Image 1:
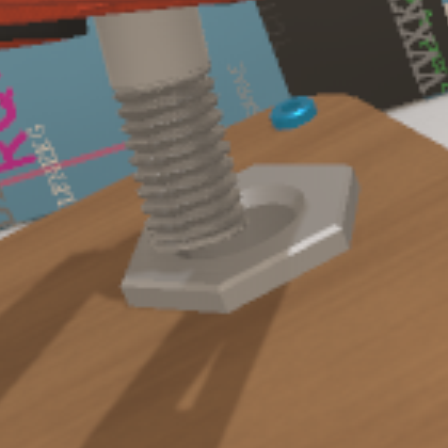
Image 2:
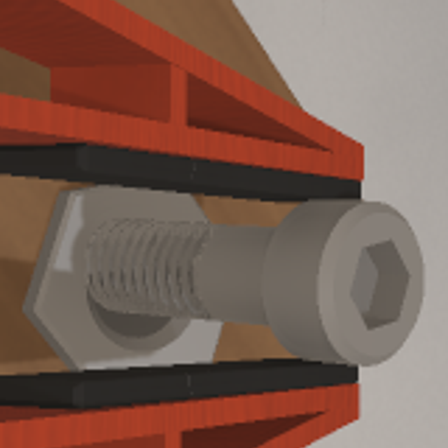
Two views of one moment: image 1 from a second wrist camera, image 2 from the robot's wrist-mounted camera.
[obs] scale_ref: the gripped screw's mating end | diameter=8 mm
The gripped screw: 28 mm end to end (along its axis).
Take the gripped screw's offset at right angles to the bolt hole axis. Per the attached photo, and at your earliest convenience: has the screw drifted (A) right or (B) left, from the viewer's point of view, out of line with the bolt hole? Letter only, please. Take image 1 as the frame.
B

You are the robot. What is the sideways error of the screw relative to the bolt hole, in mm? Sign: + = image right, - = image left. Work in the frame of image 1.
-3.1 mm

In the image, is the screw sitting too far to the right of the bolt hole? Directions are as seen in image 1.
No

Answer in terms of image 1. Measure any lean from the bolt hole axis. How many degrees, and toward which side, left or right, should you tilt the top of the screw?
8 degrees, left

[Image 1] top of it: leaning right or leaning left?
right

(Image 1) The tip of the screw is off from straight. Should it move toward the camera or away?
away

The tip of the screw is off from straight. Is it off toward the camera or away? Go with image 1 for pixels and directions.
toward

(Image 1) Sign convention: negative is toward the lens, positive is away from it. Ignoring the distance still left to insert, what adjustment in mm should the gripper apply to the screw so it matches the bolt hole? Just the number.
1.9

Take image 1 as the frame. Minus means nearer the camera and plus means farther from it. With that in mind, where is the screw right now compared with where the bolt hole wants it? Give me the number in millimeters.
-1.9 mm

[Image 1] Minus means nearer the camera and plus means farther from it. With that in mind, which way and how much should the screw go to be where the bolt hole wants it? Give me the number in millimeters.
+1.9 mm
